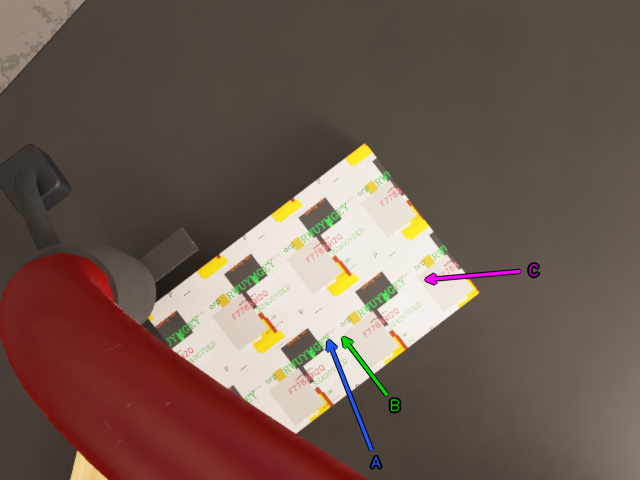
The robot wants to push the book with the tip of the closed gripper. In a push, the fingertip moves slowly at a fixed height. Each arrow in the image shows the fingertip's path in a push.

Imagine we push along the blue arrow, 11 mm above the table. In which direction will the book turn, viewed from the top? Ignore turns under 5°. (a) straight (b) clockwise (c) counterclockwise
a
